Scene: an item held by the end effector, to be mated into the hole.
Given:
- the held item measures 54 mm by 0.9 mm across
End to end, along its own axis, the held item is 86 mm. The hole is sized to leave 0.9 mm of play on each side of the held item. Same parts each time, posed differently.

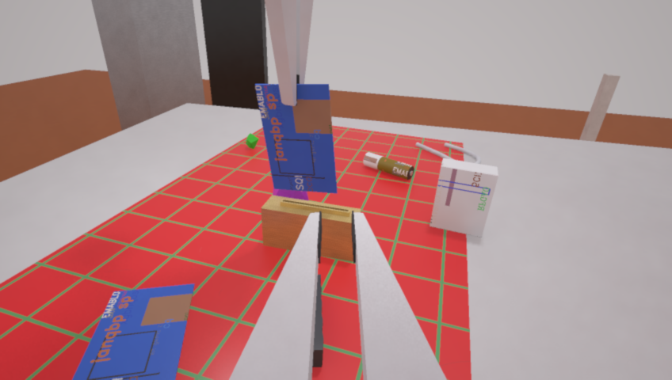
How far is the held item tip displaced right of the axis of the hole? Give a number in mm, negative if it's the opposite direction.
-8.2
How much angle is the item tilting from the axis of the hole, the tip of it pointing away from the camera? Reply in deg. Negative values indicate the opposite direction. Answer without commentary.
3
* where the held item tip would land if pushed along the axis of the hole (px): (304, 204)

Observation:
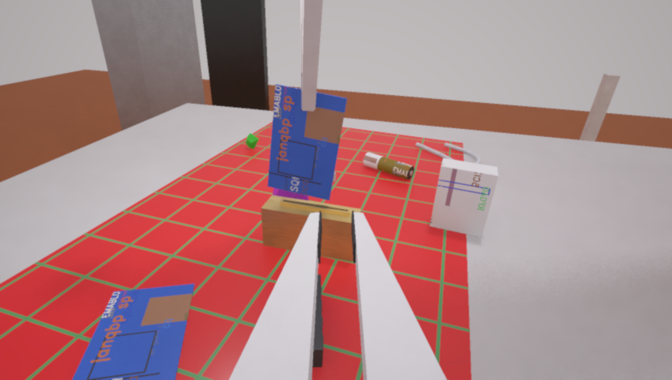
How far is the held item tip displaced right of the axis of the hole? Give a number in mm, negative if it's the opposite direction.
-13.8
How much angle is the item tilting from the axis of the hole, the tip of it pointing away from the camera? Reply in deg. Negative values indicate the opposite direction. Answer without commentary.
1
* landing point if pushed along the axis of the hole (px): (298, 198)
